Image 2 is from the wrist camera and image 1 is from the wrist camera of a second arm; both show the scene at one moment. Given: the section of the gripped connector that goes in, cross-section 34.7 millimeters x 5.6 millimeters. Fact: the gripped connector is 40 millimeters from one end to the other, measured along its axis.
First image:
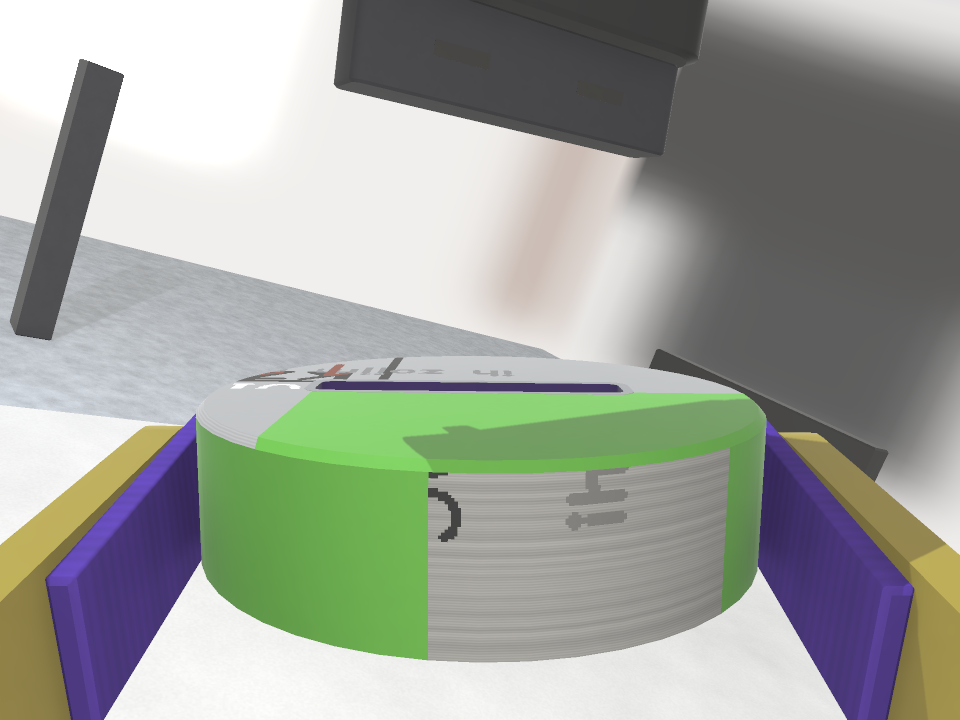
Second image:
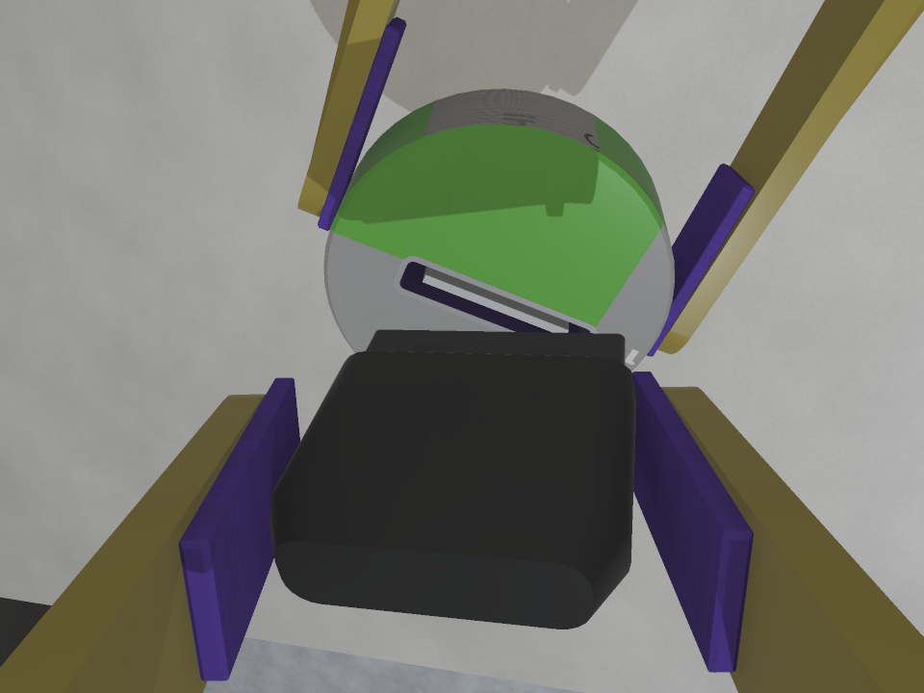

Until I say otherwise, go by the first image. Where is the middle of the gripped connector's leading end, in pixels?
[512, 125]
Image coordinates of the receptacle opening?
[469, 386]
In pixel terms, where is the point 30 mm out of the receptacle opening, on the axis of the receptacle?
[471, 120]
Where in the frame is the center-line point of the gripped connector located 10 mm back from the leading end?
[527, 16]
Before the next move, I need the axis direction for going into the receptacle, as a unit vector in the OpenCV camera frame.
[-0.01, 0.99, 0.14]
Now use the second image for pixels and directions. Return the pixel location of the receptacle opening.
[496, 309]
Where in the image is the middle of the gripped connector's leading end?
[496, 347]
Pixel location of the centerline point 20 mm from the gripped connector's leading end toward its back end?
[468, 444]
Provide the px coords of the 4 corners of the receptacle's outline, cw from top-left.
[409, 259], [593, 331], [577, 355], [397, 286]
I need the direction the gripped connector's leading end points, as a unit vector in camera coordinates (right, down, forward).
[0.20, -0.57, 0.80]
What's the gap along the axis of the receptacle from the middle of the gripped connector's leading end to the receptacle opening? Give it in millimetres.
27.7 mm
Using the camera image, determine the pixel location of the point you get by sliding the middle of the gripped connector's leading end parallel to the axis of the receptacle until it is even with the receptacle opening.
[504, 244]
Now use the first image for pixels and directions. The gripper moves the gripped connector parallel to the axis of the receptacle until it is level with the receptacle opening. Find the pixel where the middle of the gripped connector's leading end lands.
[508, 408]
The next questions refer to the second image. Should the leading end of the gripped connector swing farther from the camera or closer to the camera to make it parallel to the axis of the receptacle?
closer
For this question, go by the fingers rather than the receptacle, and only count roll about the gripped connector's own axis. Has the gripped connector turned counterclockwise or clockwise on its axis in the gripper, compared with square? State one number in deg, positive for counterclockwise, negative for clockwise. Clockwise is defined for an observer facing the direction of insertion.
6
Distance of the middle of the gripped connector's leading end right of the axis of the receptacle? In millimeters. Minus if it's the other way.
0.5
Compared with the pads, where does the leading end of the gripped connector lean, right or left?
right
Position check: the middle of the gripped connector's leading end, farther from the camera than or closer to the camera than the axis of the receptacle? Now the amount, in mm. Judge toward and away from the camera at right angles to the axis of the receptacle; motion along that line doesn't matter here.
13.1 mm closer
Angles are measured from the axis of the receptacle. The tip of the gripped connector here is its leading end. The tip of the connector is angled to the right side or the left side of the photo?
It is angled to the right side.
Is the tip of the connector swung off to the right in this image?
Yes.
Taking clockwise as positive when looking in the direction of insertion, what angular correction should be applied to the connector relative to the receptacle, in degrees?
29°
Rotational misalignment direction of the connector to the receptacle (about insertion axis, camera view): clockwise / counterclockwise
counterclockwise
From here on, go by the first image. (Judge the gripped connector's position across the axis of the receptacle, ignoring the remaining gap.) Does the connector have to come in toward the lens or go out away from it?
out
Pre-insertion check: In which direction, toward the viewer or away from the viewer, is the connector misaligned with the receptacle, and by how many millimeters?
Toward the viewer, 12.4 mm
